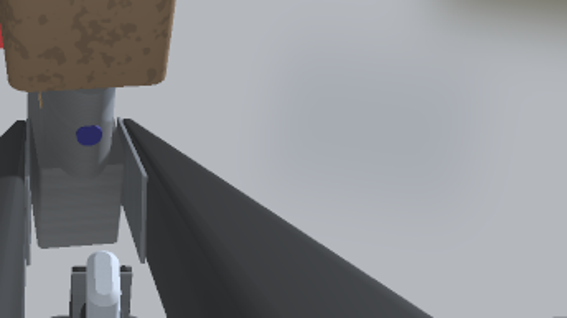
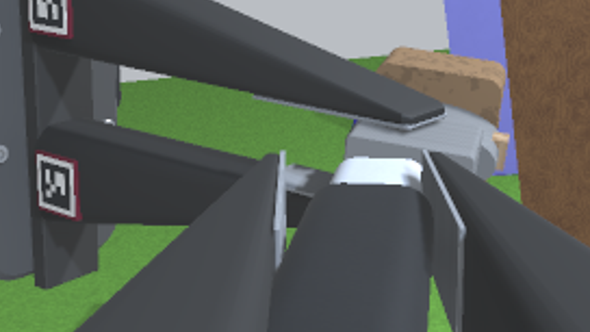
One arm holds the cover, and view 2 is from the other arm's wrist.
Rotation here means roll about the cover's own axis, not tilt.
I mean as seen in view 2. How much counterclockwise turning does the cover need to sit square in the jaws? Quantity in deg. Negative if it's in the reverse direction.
6
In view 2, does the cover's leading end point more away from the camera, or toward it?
Toward
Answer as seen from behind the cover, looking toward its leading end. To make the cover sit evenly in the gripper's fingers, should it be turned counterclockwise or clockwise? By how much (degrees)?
Clockwise, 6 degrees
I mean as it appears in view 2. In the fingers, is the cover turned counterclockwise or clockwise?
Clockwise
